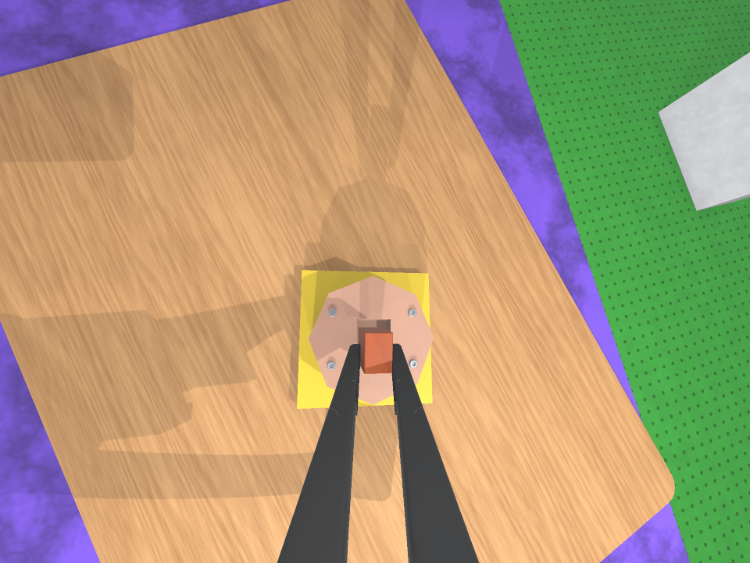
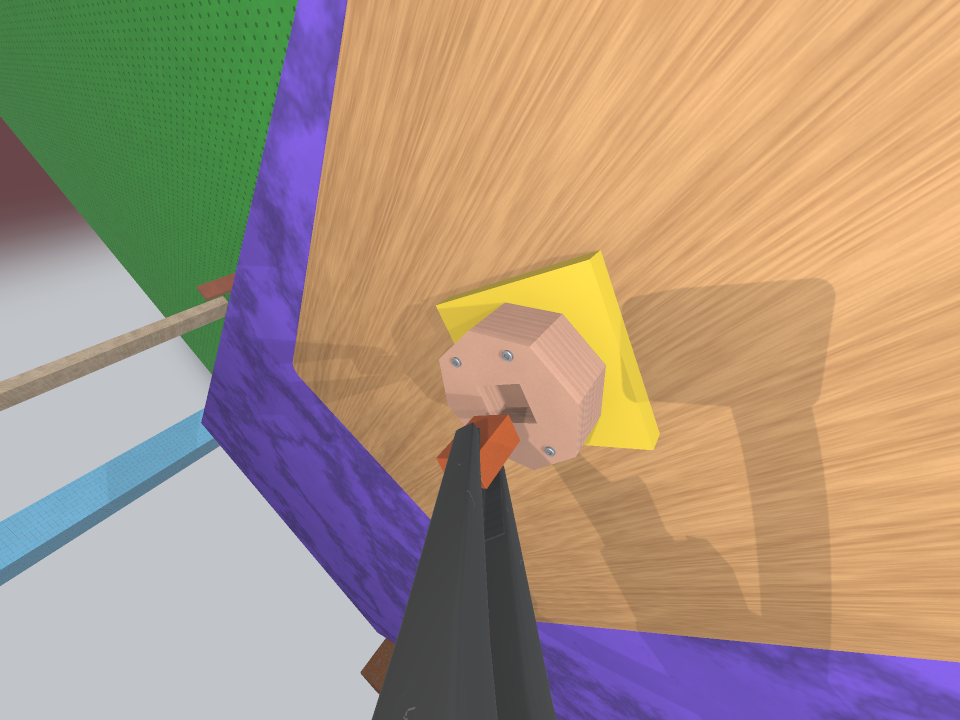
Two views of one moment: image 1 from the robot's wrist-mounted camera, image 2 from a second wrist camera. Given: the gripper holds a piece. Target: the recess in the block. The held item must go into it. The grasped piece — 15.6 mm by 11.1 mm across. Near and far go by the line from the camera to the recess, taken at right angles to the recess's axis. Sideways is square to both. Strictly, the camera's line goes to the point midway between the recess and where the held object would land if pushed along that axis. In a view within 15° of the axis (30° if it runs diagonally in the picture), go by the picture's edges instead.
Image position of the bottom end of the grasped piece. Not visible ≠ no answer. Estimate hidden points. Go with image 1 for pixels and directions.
(369, 344)

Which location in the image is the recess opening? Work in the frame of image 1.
(373, 340)

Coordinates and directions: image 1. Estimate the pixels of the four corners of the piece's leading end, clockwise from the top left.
(358, 327), (381, 327), (381, 360), (357, 361)

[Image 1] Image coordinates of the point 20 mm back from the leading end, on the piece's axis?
(377, 351)

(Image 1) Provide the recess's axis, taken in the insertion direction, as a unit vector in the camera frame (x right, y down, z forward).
[-0.15, 0.15, 0.98]

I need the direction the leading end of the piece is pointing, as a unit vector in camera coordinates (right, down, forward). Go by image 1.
[-0.17, 0.06, 0.98]

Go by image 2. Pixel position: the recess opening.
(505, 404)

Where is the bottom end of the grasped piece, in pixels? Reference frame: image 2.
(496, 427)

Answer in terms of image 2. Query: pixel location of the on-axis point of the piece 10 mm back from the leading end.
(482, 445)

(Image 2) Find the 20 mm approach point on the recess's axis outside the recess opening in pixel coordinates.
(474, 438)

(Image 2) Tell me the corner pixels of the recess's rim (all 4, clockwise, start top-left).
(475, 386), (519, 383), (537, 423), (492, 422)

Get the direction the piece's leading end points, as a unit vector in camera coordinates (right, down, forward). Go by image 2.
[0.51, -0.48, 0.71]

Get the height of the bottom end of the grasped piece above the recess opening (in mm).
10 mm

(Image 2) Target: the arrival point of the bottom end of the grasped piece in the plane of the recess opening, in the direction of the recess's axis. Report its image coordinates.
(510, 411)

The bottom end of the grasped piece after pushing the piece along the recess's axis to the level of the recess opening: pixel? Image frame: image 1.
(367, 342)

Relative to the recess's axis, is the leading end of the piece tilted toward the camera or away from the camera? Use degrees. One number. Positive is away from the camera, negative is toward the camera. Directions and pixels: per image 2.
5

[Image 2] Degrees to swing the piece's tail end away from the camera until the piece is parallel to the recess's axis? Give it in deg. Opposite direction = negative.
5

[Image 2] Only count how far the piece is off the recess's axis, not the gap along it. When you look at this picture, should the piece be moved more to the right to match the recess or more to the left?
left

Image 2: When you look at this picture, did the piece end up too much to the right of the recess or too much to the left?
right

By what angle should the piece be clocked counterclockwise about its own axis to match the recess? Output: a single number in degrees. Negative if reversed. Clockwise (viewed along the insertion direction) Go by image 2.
0

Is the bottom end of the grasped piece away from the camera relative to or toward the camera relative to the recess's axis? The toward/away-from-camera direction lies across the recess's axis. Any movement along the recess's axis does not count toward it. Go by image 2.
away

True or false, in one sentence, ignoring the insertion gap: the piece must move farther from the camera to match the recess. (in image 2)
False, it must not move farther from the camera.
